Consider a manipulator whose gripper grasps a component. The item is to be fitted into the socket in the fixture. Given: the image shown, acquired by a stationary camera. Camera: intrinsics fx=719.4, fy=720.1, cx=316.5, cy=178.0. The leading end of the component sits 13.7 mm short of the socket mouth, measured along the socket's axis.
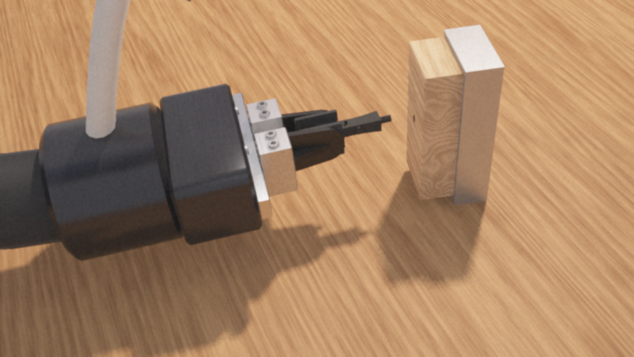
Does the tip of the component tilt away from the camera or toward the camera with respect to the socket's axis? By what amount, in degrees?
away, 2.9°
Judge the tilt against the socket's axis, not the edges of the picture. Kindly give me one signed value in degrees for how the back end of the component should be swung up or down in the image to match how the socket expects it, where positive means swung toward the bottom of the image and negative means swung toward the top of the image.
-4.4°
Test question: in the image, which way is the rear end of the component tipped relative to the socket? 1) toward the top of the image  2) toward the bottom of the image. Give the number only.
2
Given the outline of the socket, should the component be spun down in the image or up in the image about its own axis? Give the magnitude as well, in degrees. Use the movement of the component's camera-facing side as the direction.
Can't tell exactly from this view: probably between 35.0° up and 25.0° down. A closer look or another angle would help.
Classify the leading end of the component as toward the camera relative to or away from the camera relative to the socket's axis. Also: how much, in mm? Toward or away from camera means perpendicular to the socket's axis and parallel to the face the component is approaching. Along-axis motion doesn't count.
Unclear from this view: probably between 9.0 mm toward and 3.0 mm away. I'd look again from closer, or from another side.
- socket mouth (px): [414, 118]
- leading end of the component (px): [390, 118]
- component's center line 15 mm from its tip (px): [364, 124]
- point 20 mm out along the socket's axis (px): [378, 123]
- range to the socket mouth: 40.4 cm
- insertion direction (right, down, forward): [0.99, -0.14, 0.05]
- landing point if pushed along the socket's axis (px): [415, 114]
